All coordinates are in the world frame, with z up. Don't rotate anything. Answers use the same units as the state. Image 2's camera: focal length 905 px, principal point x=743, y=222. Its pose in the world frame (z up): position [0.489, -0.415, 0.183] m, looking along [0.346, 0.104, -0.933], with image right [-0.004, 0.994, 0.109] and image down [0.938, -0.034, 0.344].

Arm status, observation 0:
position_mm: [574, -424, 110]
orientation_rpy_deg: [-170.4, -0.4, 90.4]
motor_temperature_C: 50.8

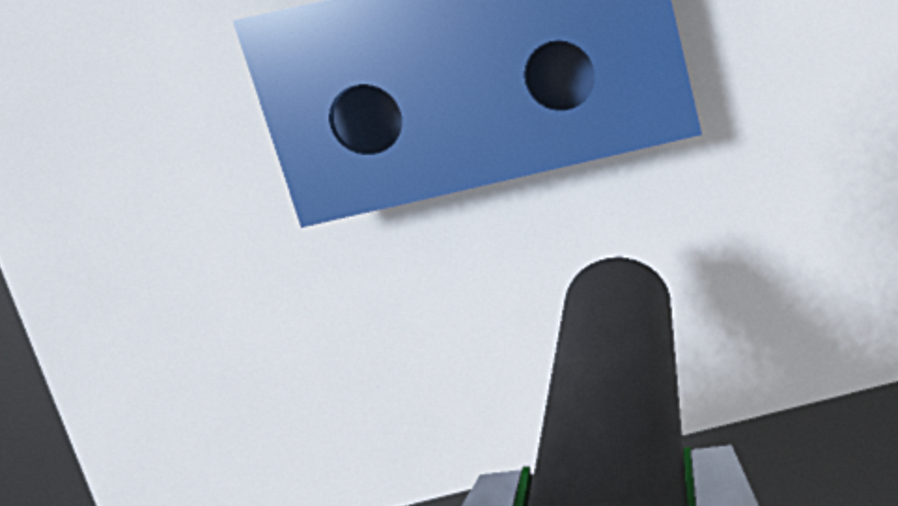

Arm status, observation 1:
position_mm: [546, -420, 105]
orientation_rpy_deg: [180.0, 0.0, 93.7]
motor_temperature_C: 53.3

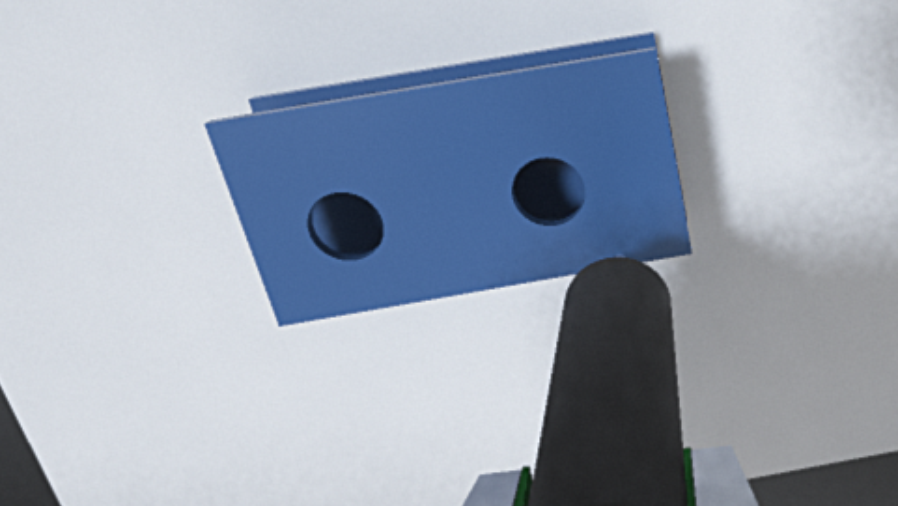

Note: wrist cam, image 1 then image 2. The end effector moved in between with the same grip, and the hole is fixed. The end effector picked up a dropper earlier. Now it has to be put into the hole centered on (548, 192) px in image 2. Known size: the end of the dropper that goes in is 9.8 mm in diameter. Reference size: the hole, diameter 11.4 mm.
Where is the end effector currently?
[546, -420, 105]
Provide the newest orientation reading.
[180.0, 0.0, 93.7]
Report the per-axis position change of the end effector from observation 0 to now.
[-28, 4, -5]
